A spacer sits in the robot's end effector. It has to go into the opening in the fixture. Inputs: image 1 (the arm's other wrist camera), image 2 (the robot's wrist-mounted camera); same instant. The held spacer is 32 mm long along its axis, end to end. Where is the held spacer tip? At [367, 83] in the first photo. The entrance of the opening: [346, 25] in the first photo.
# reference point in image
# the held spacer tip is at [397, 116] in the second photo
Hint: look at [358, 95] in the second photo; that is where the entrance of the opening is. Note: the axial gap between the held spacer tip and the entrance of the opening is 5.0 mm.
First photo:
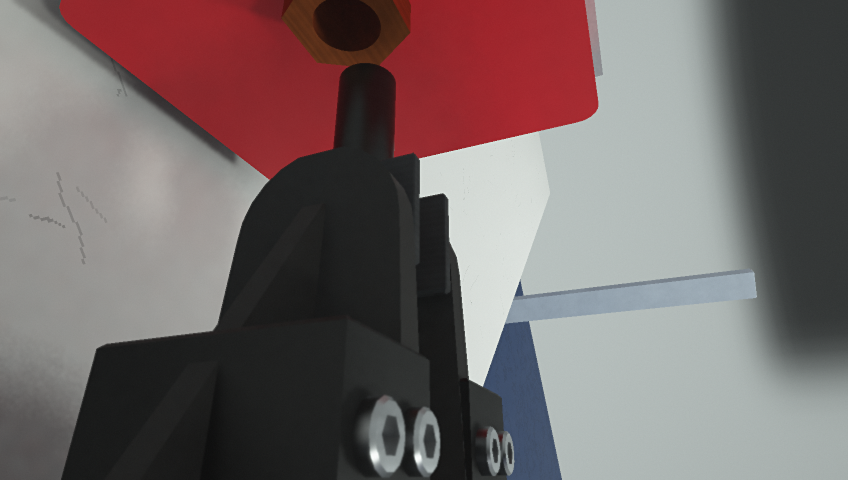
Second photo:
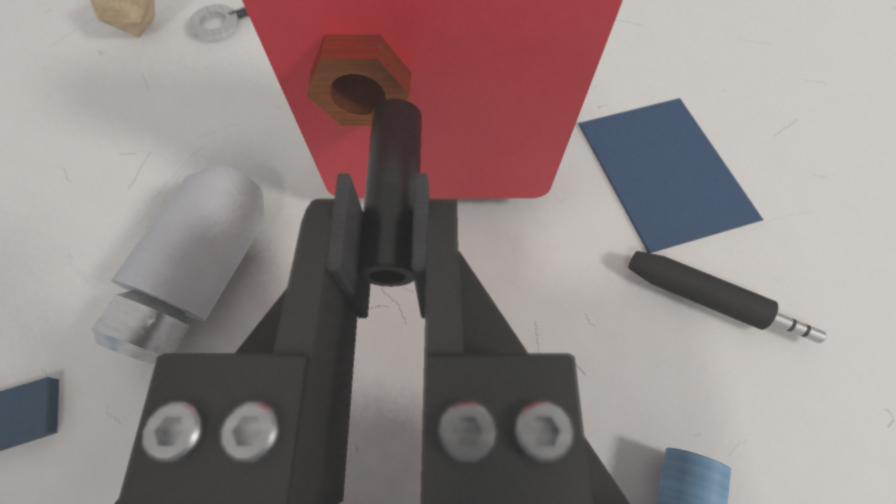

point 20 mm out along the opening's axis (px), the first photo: [337, 132]
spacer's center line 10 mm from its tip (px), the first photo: [364, 134]
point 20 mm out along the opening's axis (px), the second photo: [348, 184]
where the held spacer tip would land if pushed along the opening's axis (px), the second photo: [398, 96]
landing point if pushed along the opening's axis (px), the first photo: [369, 60]
